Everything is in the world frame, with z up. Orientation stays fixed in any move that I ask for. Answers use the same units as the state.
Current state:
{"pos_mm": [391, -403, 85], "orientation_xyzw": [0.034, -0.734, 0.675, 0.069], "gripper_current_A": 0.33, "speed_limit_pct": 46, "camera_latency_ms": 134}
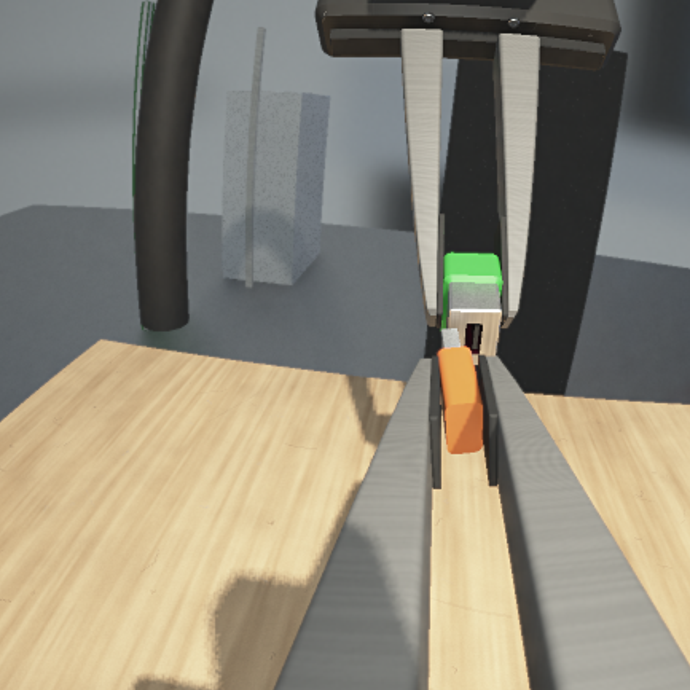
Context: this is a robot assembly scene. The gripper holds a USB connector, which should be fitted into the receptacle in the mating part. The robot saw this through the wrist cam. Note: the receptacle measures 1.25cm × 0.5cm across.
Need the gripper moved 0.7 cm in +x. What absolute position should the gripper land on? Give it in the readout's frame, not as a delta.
[398, -403, 85]
